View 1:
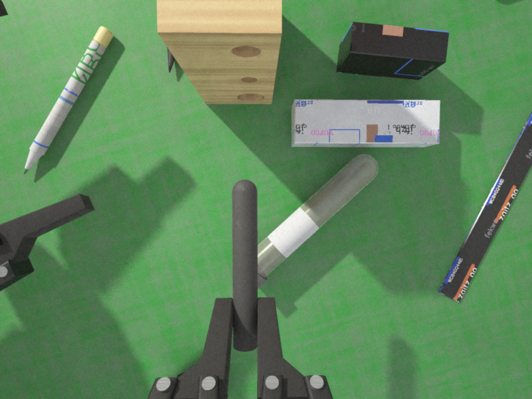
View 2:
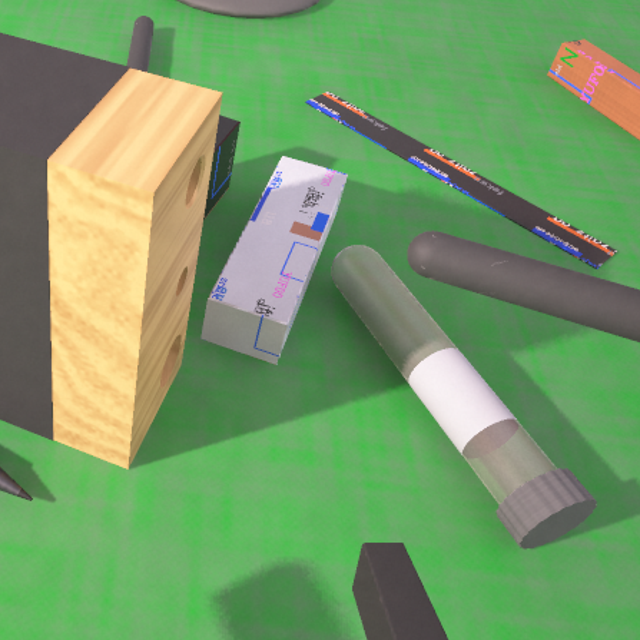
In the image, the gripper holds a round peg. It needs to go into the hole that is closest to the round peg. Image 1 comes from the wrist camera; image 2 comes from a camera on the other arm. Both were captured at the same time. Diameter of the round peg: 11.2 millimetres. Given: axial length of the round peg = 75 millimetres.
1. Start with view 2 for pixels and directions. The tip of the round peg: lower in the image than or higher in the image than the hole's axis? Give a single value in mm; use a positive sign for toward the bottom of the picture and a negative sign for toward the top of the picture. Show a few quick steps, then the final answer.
Tip at (408, 247), hole at (195, 182)
Gap along the axis ≈ 54.6 mm
Pushed straight in, it lands at (194, 184)
Its miss has a component of 2.1 px toward the bottom of the picture
Scale that way ≈ 3.97 px/mm
Offset = 2.1 / 3.97 = 0.5 mm
Final answer: 0.5

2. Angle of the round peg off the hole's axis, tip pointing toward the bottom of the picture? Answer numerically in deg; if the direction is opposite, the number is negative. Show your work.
Tip at (408, 247)
30 mm back along its center line: (539, 286)
If it were straight, that would be at (539, 286)
The difference has a component of 0.0 px toward the bottom of the picture
At about 4.42 px/mm, that's 0.0 / 4.42 = 0.0 mm
Its tail end leans asin(0.0 / 30) = 0° that way
Final answer: 0

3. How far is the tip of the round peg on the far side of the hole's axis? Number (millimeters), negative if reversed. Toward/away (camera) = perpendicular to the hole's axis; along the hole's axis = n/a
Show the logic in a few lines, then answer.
View 2: tip at (408, 247), hole at (195, 182)
View 1: tip at (244, 179), hole at (246, 53)
Let g be the gap along the axis, d the offset away from view 2's camera, and s the offset downward in view 2
s ≈ 0.5 mm
In view 2 it looks 53.1 mm out along the axis: 0.98 g + 0.21 d = 53.1
In view 1 it looks -1.0 mm across the axis (right is positive): 0.82 d - 0.57 s = -1.0
Solving: g = 54.4 mm, d = -0.9 mm
Final answer: -0.9
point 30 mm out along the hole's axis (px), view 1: (246, 123)
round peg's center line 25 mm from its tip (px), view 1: (244, 236)
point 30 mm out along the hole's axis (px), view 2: (309, 215)
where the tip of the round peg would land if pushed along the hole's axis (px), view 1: (243, 53)

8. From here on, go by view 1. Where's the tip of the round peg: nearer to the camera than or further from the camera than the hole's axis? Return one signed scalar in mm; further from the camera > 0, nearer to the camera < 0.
-0.1

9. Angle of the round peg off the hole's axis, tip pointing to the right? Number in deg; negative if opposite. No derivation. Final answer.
0
